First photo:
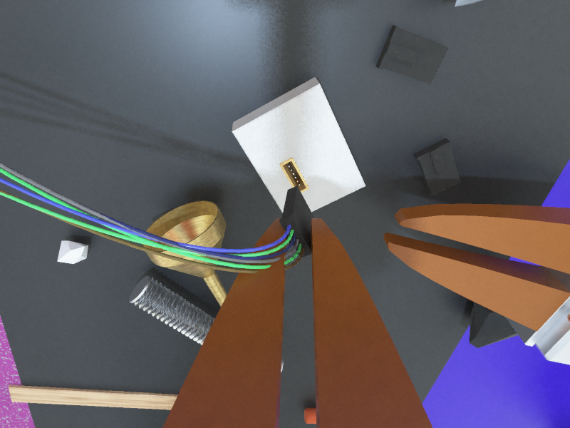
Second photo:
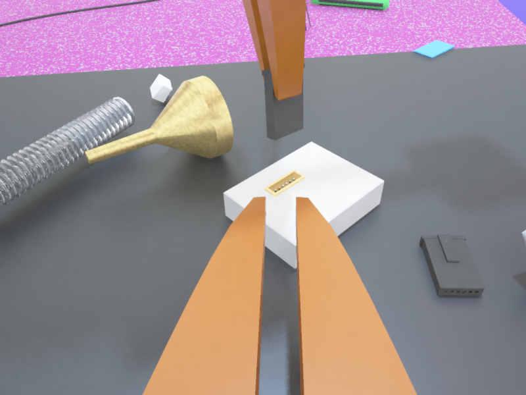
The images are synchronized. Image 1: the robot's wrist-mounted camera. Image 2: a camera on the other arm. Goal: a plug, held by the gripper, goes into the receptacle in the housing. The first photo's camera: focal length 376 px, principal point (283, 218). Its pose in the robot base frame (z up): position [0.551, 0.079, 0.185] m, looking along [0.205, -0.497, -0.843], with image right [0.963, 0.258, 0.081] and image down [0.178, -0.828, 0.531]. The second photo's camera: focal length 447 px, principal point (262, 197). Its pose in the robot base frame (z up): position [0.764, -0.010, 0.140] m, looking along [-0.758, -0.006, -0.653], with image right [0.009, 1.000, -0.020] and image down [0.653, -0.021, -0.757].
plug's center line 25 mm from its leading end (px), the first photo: (297, 231)
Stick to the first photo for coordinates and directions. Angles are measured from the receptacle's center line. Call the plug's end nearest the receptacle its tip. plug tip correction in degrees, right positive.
-10
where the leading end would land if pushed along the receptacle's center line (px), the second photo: (284, 181)
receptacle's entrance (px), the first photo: (294, 177)
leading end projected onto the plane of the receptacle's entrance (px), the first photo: (294, 177)
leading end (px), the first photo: (301, 203)
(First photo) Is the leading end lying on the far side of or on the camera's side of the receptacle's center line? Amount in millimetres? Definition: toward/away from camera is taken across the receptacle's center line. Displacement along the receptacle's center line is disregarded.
far side, 0.1 mm
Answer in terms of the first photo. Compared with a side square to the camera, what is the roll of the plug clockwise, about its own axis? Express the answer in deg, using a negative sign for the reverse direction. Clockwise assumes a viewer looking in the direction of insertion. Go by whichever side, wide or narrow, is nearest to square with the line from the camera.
-33
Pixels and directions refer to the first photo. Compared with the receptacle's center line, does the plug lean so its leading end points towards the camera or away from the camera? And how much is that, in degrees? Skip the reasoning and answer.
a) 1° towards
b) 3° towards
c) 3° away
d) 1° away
c
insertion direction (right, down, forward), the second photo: [0.02, 0.76, 0.65]
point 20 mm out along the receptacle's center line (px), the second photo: (285, 147)
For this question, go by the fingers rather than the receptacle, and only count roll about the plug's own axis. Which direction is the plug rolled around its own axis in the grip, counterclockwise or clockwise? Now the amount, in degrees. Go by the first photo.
counterclockwise, 26°
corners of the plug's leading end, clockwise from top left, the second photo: (267, 137), (295, 126), (303, 128), (274, 140)
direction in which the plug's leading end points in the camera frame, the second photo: [0.05, 0.86, 0.50]
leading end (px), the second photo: (285, 133)
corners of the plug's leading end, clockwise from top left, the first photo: (287, 189), (297, 185), (313, 216), (304, 219)
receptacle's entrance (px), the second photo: (284, 181)
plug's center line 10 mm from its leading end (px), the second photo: (284, 111)
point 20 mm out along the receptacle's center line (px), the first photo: (299, 195)
